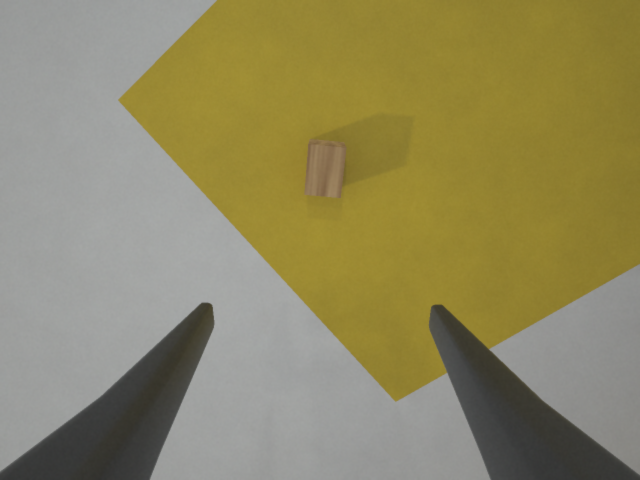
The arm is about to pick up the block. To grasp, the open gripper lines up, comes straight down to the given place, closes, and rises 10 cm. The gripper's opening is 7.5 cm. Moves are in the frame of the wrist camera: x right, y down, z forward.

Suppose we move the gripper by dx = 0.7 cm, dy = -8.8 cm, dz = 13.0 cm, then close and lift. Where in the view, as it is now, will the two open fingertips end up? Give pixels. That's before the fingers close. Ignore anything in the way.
(276, 151) and (384, 151)

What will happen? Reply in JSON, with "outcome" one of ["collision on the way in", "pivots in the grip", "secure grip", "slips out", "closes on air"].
{"outcome": "secure grip"}

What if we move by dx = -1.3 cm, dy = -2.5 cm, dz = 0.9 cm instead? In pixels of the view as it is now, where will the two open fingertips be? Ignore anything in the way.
(185, 242) and (387, 244)

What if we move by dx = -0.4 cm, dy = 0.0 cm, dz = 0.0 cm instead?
(203, 314) and (419, 316)
